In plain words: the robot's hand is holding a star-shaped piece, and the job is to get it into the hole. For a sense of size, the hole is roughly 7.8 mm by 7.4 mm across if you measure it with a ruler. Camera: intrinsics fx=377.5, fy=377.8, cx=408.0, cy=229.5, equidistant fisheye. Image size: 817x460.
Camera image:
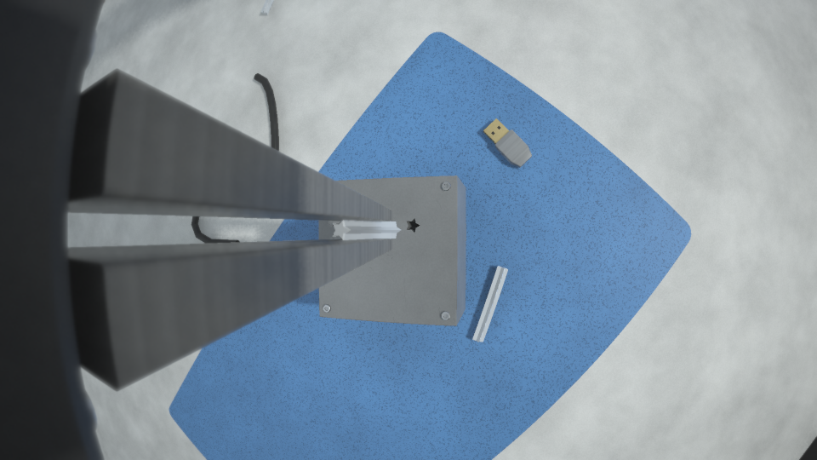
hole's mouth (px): (412, 225)
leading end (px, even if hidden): (393, 229)
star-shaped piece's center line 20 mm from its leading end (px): (375, 229)
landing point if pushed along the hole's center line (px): (410, 231)
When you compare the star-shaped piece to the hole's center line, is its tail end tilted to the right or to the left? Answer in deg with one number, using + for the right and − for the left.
-4
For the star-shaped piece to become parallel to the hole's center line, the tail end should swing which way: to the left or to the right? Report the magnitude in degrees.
4° right
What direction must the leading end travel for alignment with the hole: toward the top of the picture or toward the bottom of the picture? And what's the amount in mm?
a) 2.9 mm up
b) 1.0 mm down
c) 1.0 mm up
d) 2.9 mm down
a
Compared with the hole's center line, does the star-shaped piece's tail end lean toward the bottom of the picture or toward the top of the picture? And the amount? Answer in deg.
1° down
